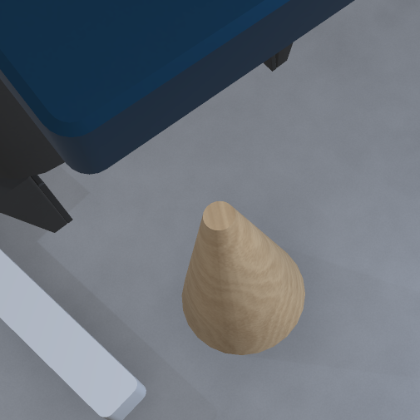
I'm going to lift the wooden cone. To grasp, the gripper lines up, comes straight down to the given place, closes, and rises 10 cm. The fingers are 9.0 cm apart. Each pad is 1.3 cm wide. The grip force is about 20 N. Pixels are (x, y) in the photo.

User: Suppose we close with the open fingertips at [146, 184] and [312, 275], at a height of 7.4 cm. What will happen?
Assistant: It's held firmly, and lifts cleanly.
